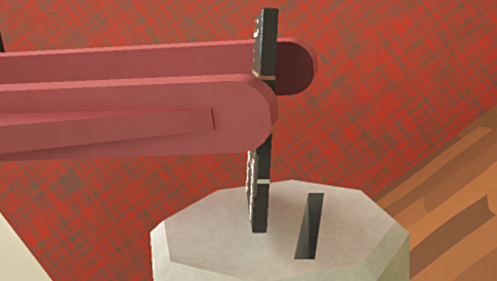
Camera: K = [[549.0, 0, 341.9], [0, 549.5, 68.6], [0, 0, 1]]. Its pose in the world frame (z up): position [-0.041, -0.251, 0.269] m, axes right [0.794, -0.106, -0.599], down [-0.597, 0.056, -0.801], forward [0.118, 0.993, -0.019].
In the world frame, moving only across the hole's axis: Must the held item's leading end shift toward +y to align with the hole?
No
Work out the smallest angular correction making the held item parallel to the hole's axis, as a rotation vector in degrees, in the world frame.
[5, -4, -5]
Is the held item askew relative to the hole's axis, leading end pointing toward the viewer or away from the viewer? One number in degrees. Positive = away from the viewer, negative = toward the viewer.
-6.9
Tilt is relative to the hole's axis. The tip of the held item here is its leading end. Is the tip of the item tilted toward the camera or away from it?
toward
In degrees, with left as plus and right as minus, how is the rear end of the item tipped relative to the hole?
-4.4°
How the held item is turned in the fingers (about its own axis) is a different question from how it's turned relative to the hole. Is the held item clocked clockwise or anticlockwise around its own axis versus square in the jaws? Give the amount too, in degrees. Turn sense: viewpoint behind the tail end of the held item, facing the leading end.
Anticlockwise, 20.5 degrees
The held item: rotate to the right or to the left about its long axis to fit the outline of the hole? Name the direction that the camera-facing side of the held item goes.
Left
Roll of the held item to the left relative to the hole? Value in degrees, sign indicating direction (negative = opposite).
-12.9
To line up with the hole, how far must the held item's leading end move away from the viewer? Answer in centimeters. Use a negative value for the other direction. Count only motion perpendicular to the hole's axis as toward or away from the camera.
-0.24
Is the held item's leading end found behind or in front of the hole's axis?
Behind
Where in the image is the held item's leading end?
(255, 209)
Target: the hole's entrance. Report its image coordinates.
(311, 221)
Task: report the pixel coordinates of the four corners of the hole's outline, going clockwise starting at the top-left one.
(308, 192), (324, 192), (314, 259), (293, 259)
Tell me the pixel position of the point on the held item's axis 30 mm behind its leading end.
(264, 25)
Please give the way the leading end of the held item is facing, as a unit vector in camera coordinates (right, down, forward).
[-0.06, 1.00, 0.02]
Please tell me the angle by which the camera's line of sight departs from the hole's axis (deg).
65.9 degrees
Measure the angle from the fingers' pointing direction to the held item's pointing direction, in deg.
96.3 degrees
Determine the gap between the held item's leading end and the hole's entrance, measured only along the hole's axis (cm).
0.15 cm
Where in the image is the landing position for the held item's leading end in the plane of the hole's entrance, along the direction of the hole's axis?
(255, 218)
